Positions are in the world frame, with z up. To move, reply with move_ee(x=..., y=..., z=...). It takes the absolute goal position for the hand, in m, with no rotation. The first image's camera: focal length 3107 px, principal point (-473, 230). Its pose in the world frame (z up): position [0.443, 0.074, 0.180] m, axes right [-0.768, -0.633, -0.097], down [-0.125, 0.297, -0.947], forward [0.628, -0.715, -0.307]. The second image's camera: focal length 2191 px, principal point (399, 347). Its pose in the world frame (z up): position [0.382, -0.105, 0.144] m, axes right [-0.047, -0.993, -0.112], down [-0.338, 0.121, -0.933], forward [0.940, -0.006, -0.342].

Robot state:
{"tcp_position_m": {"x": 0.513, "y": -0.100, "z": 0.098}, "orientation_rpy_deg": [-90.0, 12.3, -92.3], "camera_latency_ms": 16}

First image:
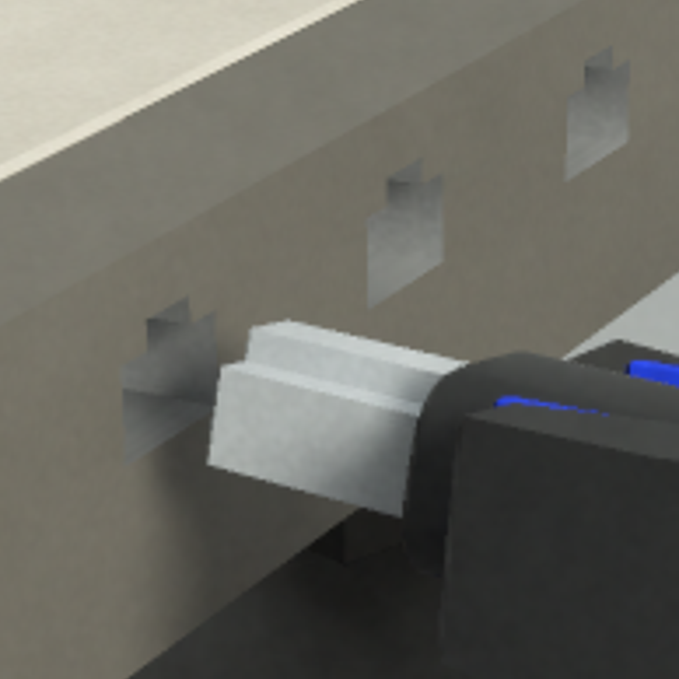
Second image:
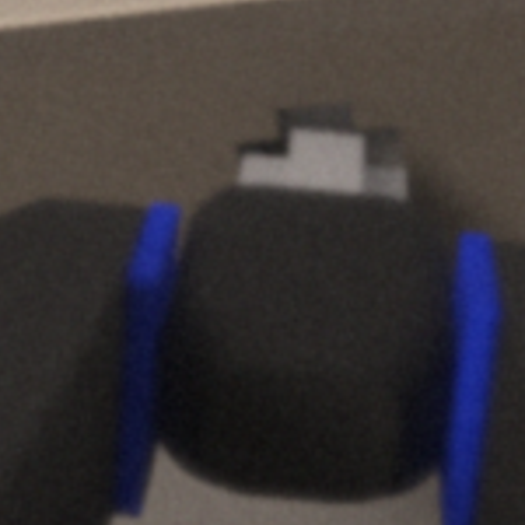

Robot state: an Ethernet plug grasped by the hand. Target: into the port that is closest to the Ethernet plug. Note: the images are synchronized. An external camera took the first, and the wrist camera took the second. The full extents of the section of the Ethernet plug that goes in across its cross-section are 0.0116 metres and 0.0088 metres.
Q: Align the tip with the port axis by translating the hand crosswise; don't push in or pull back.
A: move_ee(x=0.513, y=-0.100, z=0.098)

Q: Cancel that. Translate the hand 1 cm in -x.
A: move_ee(x=0.503, y=-0.100, z=0.098)
